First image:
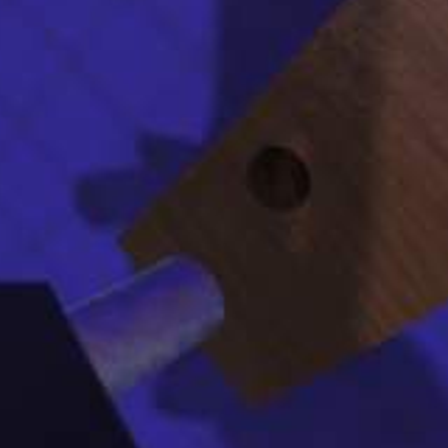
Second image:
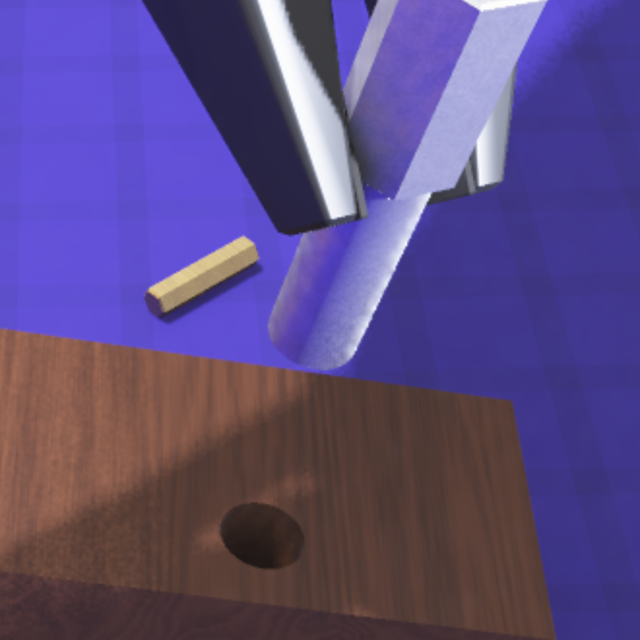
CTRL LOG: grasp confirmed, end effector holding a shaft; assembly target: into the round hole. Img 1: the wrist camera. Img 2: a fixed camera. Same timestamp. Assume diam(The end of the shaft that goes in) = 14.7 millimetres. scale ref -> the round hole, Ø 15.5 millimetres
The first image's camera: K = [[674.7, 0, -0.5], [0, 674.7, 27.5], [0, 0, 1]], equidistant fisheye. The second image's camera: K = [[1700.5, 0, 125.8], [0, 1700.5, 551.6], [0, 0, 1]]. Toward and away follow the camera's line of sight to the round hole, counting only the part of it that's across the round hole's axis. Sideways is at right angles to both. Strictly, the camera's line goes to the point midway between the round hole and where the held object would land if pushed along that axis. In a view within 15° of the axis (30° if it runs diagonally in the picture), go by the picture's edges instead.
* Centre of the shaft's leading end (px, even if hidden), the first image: x=194, y=293
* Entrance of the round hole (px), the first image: x=278, y=179
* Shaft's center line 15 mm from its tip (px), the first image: x=131, y=331
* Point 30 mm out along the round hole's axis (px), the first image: x=206, y=243
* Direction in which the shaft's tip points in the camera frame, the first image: [0.81, -0.13, 0.58]
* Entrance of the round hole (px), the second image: x=262, y=535
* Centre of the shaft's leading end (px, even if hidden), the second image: x=309, y=340
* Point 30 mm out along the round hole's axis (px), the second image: x=305, y=417
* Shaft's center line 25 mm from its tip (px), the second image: x=356, y=234
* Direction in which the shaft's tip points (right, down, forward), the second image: [-0.19, 0.53, 0.83]
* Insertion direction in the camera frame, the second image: [-0.17, 0.64, 0.75]
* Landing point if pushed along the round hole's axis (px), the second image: x=249, y=512
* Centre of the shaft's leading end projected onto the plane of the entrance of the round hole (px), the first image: x=299, y=191
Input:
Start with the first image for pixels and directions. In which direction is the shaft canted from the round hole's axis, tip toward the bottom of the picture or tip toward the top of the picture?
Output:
Down
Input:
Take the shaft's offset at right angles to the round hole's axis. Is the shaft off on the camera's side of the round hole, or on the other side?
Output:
the camera's side
